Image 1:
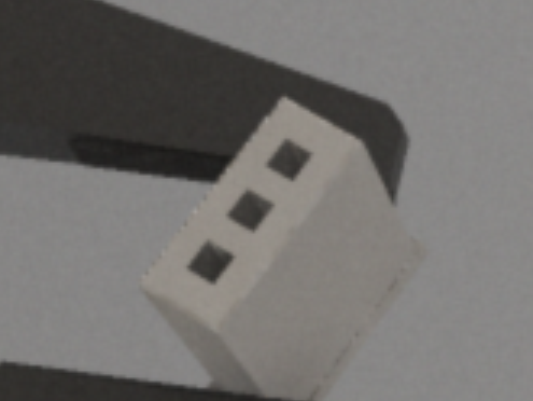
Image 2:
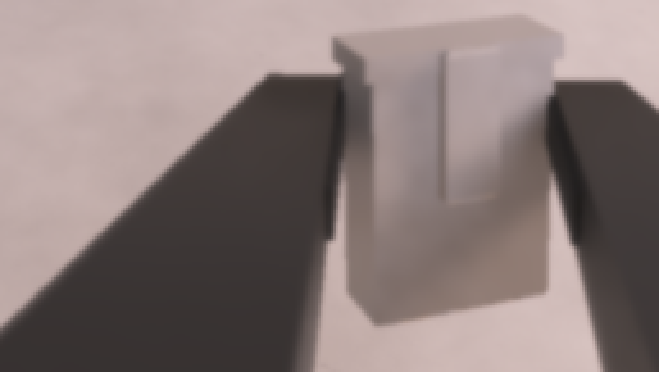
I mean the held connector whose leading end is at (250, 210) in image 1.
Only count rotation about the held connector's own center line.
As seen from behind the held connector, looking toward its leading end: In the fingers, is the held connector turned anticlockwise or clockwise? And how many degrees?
Anticlockwise, 23°

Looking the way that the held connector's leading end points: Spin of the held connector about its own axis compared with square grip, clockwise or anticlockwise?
Anticlockwise

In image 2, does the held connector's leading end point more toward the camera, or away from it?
Away

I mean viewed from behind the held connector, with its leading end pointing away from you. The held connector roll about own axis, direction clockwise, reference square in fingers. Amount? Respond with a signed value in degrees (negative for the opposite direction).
-23
